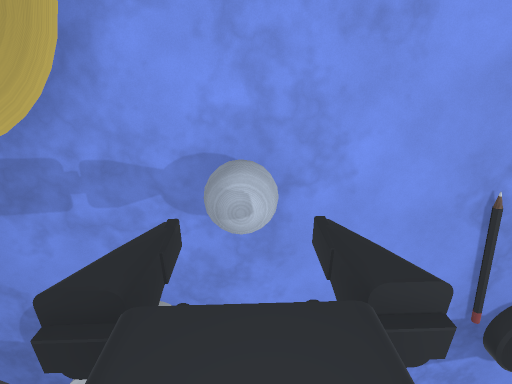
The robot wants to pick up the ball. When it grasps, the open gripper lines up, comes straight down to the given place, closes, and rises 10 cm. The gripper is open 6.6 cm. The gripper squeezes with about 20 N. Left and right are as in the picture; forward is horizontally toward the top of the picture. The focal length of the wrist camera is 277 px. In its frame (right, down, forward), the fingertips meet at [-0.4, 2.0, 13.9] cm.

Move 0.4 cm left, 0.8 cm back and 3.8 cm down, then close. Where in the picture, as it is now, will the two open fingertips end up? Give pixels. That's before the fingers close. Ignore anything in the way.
[188, 211] and [291, 210]

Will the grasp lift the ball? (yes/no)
no
